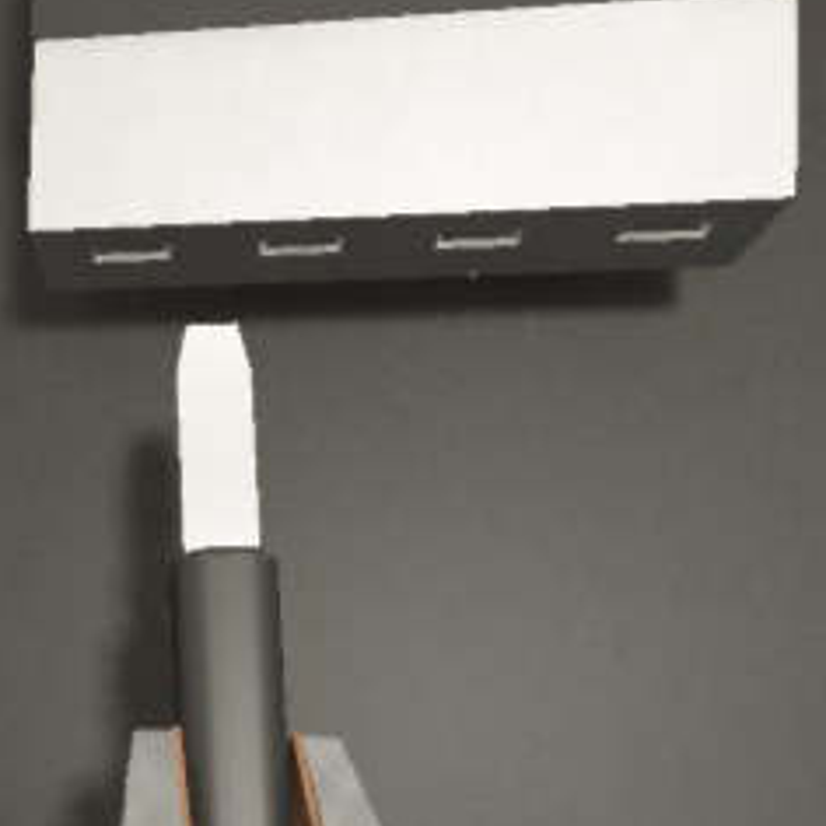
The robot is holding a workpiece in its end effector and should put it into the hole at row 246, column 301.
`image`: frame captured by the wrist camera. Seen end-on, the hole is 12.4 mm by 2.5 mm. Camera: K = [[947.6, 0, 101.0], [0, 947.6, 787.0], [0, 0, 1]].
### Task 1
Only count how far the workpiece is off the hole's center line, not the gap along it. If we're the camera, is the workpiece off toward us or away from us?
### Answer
toward us

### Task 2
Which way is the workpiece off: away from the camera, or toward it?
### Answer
toward

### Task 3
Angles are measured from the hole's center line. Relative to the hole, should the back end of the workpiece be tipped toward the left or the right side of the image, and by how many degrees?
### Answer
Toward the left side, 4 degrees

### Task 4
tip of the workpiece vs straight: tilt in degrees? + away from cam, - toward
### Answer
+5°

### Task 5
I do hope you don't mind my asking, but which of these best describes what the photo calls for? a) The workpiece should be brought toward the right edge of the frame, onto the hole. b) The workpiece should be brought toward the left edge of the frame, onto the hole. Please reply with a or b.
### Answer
a

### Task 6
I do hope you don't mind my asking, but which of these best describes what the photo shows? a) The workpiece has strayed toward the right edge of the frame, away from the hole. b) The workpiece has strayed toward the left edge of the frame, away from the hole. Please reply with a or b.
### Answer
b

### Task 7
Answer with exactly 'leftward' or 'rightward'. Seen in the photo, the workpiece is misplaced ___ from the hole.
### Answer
leftward
